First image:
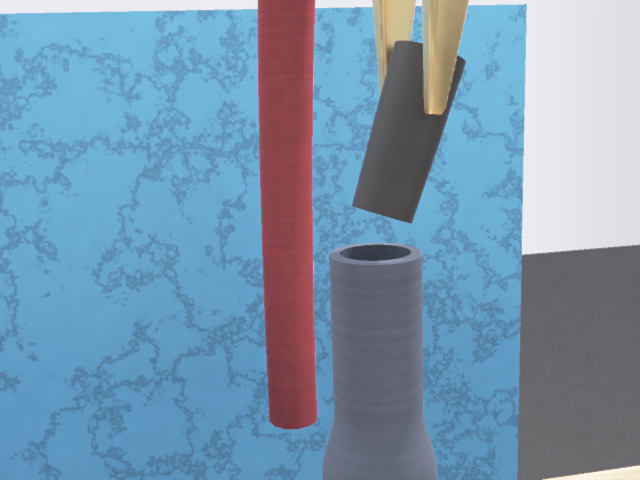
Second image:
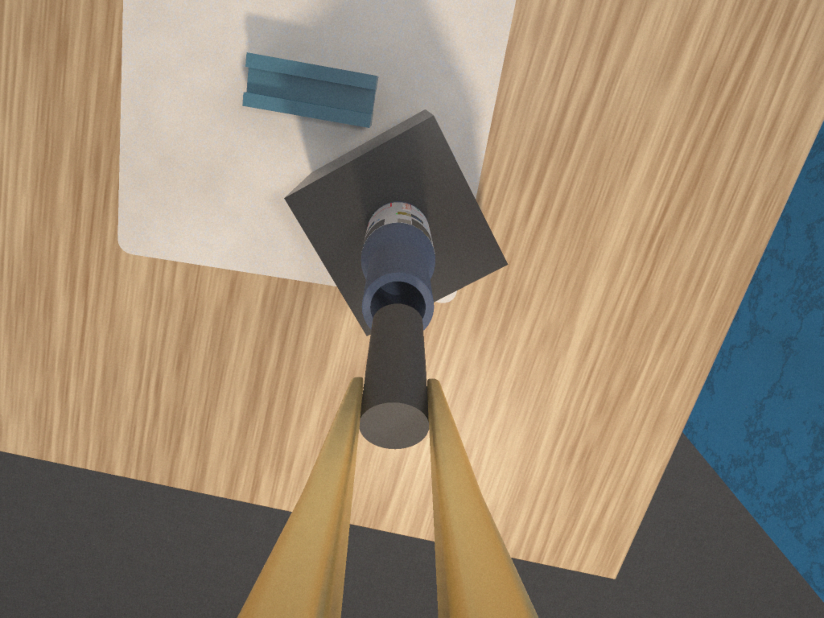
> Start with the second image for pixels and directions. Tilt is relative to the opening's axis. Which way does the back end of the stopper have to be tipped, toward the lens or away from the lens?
Toward the lens

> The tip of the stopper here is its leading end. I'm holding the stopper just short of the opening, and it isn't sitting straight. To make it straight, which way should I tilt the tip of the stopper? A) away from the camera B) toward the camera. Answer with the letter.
A

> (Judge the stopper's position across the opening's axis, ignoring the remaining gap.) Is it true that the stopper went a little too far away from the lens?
Yes

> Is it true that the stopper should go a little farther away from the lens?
No
